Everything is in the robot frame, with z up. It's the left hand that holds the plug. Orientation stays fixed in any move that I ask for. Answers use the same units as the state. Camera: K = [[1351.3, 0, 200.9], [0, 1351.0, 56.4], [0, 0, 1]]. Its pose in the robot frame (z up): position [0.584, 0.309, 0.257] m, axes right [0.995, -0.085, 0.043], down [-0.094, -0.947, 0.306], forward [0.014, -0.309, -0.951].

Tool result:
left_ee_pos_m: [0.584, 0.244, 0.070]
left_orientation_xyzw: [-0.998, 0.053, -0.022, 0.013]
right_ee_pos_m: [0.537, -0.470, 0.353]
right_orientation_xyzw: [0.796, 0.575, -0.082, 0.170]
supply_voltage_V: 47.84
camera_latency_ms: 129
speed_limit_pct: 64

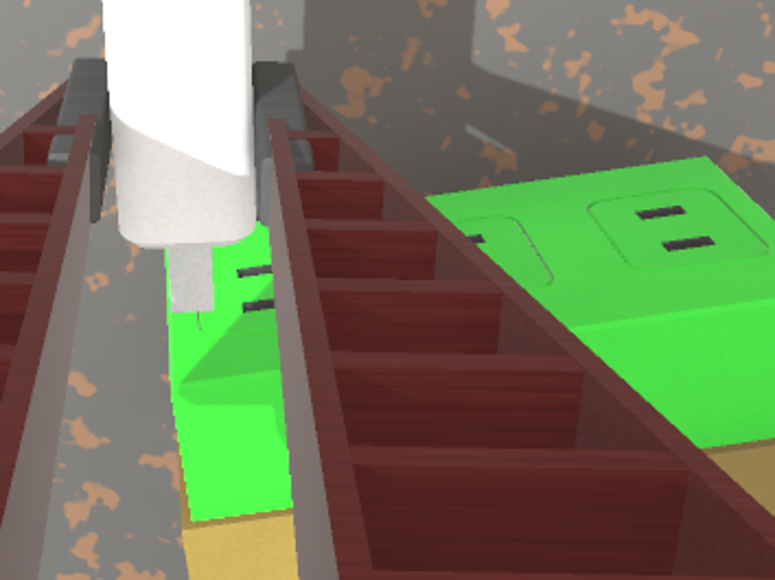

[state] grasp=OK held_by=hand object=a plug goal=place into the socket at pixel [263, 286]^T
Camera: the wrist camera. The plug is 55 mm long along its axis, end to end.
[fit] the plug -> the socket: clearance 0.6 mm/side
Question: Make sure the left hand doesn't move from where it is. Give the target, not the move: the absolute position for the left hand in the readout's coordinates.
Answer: [0.584, 0.244, 0.070]
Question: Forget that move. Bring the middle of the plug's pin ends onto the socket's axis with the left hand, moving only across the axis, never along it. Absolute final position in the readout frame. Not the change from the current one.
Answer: [0.595, 0.245, 0.042]
